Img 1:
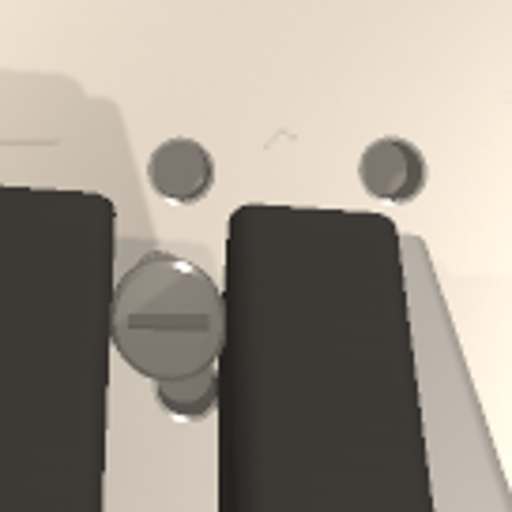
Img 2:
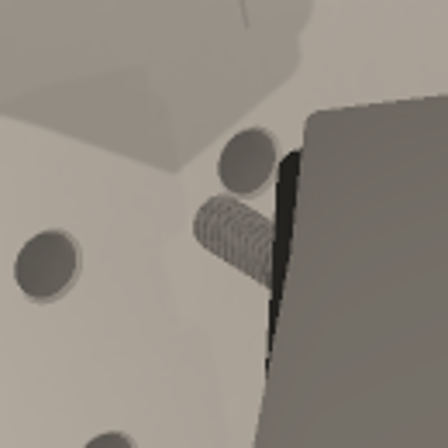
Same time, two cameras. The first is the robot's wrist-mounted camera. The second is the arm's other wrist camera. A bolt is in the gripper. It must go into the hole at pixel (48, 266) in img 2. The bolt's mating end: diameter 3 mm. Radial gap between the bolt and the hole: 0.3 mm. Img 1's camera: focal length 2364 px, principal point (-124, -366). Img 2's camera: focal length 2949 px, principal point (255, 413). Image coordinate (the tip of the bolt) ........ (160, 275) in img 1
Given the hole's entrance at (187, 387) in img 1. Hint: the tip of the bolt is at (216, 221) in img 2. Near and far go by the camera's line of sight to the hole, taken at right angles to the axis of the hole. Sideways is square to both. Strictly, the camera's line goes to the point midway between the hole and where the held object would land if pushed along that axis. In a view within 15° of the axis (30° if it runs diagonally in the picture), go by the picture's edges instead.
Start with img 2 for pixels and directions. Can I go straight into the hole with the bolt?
Not yet. Shift the bolt 0.65 cm down in the image and 0.29 cm towards the camera. Then push it straight in.
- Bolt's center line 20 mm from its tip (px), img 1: (166, 312)
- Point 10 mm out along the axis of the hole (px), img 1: (193, 407)
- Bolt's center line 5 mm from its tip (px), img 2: (268, 253)
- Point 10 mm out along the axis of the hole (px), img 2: (147, 332)
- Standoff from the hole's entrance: 0.62 cm
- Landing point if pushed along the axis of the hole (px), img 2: (153, 183)
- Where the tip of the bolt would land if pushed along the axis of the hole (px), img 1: (157, 268)
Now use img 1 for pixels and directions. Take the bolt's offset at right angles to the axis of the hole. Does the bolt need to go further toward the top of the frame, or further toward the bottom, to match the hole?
Further toward the bottom
